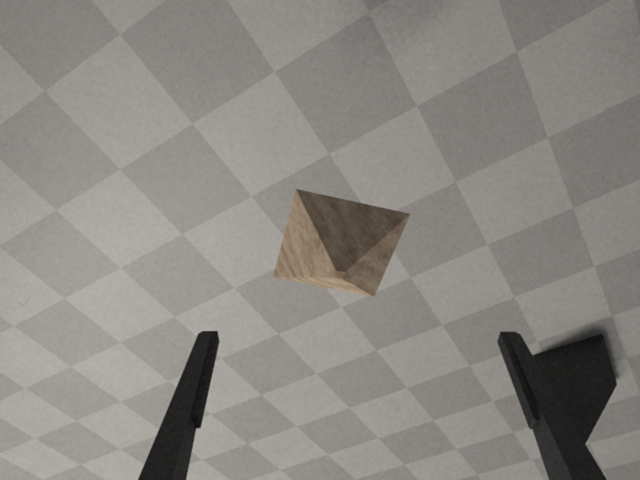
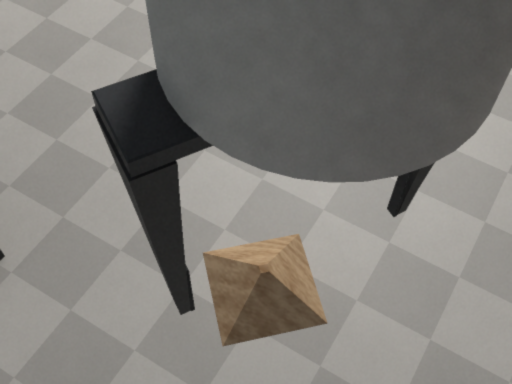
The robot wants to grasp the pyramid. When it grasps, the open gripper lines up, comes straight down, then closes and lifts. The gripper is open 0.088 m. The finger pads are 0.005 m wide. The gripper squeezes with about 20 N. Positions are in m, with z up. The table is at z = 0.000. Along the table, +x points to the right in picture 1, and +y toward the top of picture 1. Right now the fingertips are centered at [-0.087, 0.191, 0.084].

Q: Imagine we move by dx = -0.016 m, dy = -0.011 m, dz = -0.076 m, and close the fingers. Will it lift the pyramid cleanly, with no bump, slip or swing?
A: No

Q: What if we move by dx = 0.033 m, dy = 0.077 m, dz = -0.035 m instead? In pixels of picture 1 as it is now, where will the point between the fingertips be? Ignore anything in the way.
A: [483, 51]
